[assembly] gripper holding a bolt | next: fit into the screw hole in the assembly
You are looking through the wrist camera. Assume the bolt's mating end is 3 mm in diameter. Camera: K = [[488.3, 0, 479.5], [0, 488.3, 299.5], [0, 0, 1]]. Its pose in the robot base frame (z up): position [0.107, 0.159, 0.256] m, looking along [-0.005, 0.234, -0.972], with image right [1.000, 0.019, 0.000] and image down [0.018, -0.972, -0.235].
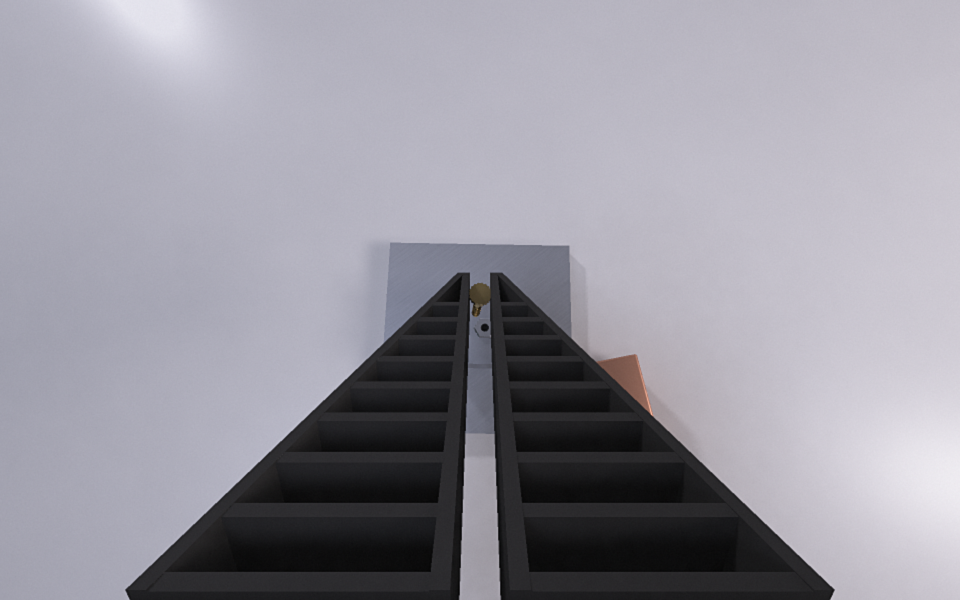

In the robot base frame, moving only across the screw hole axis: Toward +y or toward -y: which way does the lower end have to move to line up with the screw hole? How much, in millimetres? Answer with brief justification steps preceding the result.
Move to the right ≈ 3.5 mm, along [1.00, 0.02, 0.00]
Move toward the bottom of the picture ≈ 0.2 mm, along [0.02, -1.00, 0.00]
y: 3.5 × 0.02 + 0.2 × -1.0 = -0.1 mm
Answer: -y, 0.1 mm
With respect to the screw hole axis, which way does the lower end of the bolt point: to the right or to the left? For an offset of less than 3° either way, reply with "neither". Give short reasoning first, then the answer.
Lower end at x=475, y=313
20 mm back along its center line: x=480, y=295
If it were straight, that would be at x=475, y=299
The difference has a component of 4.9 px to the right
At about 3.19 px/mm, that's 4.9 / 3.19 = 1.5 mm
Its top leans asin(1.5 / 20) = 4° that way, so its lower end points to the left
Answer: left
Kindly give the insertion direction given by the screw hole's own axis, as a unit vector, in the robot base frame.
[0.00, 0.00, -1.00]
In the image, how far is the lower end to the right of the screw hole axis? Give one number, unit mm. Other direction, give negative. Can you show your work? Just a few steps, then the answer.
Lower end at x=475, y=313, screw hole at x=484, y=327
Gap along the axis ≈ 27.4 mm
Pushed straight in, it lands at x=476, y=327
Its miss has a component of 8.5 px to the left
Scale that way ≈ 2.46 px/mm
Offset = 8.5 / 2.46 = 3.5 mm
Answer: -3.5
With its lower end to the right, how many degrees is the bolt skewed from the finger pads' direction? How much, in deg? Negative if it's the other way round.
-4
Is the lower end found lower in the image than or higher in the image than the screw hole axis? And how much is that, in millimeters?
higher, 0.2 mm
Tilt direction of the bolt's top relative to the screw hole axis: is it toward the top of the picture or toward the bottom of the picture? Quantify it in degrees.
up, 4°
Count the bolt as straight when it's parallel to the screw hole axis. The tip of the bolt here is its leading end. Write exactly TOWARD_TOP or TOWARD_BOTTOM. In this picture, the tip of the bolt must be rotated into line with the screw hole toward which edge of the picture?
TOWARD_TOP
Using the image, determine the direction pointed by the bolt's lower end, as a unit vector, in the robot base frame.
[-0.08, -0.07, -0.99]
